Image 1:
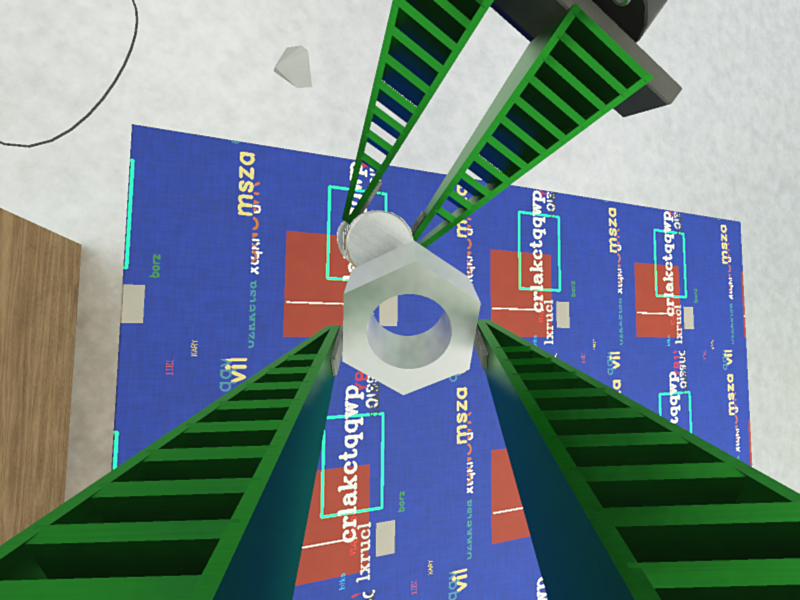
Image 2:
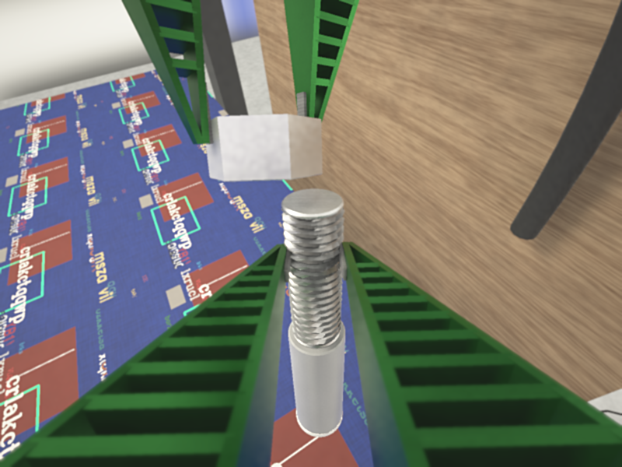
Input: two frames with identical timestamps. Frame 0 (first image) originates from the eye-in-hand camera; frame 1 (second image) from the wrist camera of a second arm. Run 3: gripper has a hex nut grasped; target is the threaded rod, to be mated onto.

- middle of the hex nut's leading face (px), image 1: (407, 303)
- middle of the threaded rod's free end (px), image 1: (380, 245)
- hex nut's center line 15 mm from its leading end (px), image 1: (409, 329)
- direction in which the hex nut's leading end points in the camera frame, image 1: [0.00, -0.41, 0.91]
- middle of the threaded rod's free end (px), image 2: (312, 200)
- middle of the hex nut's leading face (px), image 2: (266, 176)
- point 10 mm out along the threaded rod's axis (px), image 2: (311, 169)
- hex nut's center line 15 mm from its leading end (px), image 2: (262, 128)
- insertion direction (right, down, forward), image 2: [0.03, 0.85, 0.52]
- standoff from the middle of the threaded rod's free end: 0.005 m
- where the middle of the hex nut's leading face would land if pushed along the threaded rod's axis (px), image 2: (267, 189)
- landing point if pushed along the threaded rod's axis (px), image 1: (405, 300)
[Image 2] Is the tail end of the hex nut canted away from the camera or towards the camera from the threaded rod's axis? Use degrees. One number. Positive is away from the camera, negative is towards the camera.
+16
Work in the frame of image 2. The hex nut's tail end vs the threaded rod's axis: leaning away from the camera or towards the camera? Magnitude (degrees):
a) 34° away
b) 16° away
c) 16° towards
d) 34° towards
b
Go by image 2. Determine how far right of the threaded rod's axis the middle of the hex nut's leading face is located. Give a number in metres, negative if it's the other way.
-0.014
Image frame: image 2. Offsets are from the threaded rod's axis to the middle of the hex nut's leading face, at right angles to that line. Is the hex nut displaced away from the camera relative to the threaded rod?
Yes
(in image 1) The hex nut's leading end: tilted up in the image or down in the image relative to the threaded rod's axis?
up
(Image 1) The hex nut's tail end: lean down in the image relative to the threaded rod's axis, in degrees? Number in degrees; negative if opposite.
+14
